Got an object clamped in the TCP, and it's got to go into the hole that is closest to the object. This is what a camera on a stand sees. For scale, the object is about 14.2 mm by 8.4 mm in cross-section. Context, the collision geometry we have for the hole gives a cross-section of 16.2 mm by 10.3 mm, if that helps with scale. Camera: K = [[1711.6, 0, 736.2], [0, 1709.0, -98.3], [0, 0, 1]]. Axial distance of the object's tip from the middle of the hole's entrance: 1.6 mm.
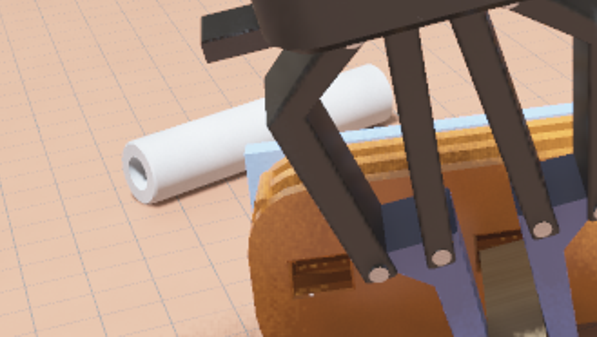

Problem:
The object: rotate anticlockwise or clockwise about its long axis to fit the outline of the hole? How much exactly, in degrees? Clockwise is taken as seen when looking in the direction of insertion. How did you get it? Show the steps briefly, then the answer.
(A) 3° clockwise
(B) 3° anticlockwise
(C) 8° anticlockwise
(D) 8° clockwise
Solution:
Across its tip, its midline runs from (485, 262) to (528, 250)
Matched to the hole, that would run from (485, 259) to (528, 253)
So it's rolled about 8° anticlockwise
Final answer: D

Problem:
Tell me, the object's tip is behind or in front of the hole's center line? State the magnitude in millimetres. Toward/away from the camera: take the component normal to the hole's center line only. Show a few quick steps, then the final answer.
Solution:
Tip at (507, 256), hole at (505, 249)
Gap along the axis ≈ 1.6 mm
Pushed straight in, it lands at (506, 254)
Its miss has a component of 4.9 px away from the viewer
Scale that way ≈ 3.22 px/mm
Offset = 4.9 / 3.22 = 1.5 mm
Final answer: 1.5 mm behind

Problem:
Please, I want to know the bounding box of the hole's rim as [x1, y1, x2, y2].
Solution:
[475, 228, 535, 270]

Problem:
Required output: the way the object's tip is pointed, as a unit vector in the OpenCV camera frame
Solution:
[-0.19, -0.19, 0.96]

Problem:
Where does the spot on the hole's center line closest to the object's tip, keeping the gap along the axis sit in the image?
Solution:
(506, 251)

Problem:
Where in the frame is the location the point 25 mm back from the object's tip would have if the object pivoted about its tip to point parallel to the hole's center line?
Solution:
(514, 293)
